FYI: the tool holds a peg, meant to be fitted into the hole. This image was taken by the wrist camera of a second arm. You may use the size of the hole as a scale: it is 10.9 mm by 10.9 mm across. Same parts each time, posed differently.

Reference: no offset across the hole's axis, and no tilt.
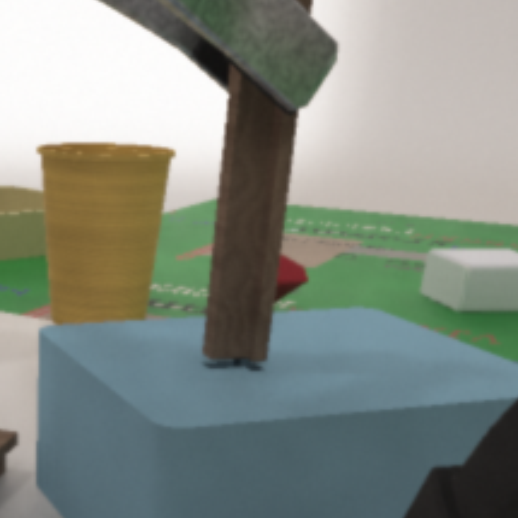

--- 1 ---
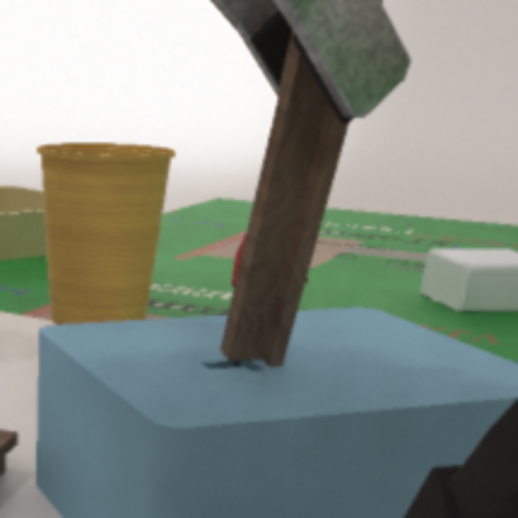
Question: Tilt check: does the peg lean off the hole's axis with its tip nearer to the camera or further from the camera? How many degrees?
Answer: further, 12°
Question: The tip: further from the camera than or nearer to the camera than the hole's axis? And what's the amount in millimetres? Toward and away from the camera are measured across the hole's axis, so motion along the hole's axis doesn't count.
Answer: further, 2.0 mm

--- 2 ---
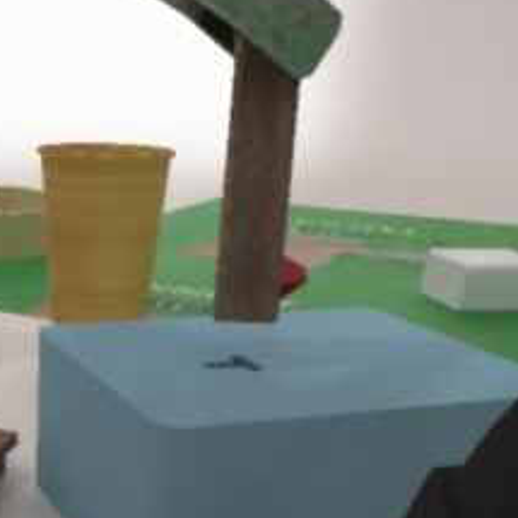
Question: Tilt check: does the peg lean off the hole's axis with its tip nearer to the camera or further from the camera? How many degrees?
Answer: nearer, 12°
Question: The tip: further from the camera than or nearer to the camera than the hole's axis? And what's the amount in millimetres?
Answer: further, 0.9 mm

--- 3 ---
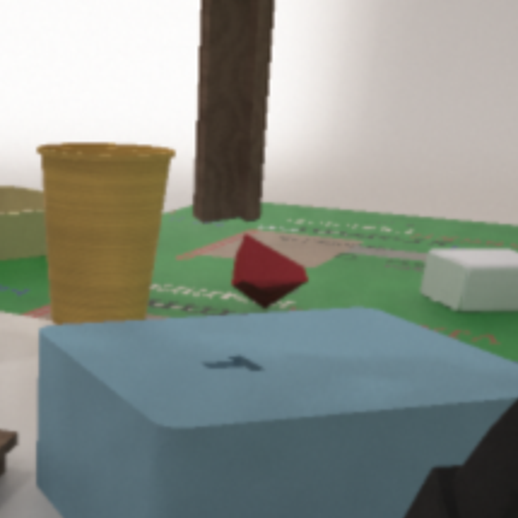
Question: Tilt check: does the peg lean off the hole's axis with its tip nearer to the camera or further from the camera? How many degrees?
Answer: further, 8°
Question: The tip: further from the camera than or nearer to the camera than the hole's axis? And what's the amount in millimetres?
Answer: further, 2.6 mm

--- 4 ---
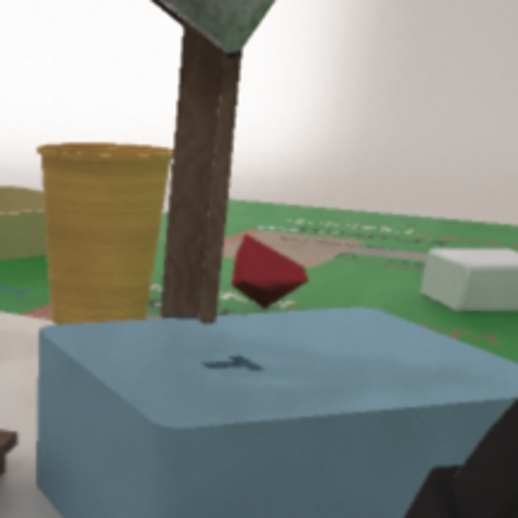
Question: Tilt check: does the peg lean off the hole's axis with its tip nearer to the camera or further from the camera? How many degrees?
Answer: 0°
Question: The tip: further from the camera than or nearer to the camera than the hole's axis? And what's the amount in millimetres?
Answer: nearer, 4.7 mm

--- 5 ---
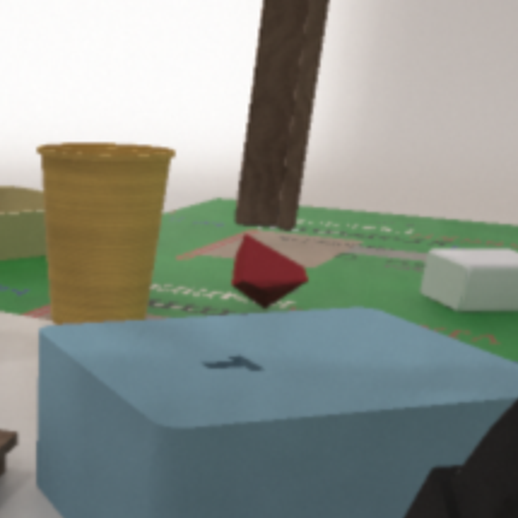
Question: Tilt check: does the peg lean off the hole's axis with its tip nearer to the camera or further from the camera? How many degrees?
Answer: nearer, 2°
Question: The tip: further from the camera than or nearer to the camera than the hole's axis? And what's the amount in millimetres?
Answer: nearer, 7.3 mm

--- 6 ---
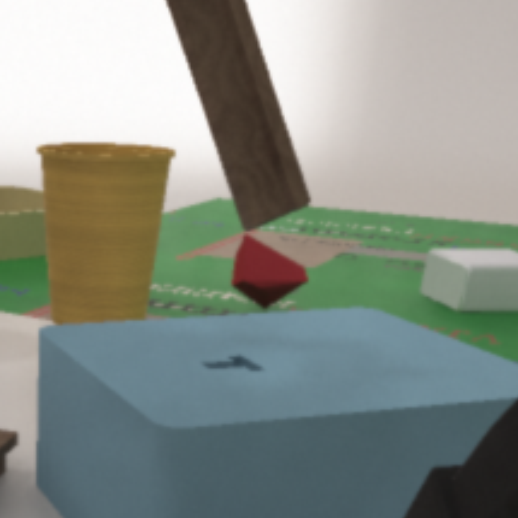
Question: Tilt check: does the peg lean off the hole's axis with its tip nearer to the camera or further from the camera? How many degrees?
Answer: nearer, 6°
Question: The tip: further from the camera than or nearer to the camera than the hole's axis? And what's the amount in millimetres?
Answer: nearer, 3.1 mm

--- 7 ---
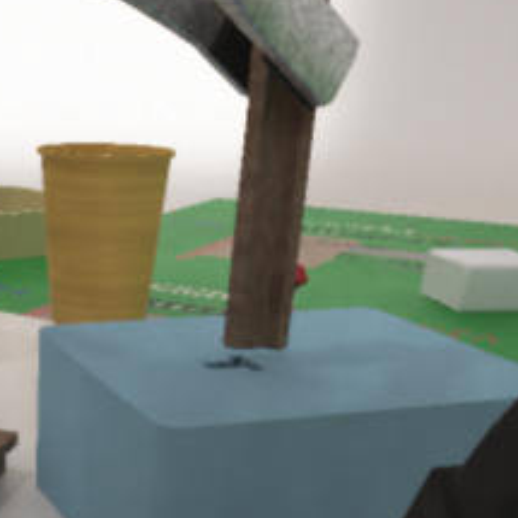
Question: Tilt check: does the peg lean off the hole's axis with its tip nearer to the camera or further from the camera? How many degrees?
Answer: nearer, 8°
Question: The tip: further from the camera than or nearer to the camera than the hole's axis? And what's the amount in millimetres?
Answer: further, 1.7 mm
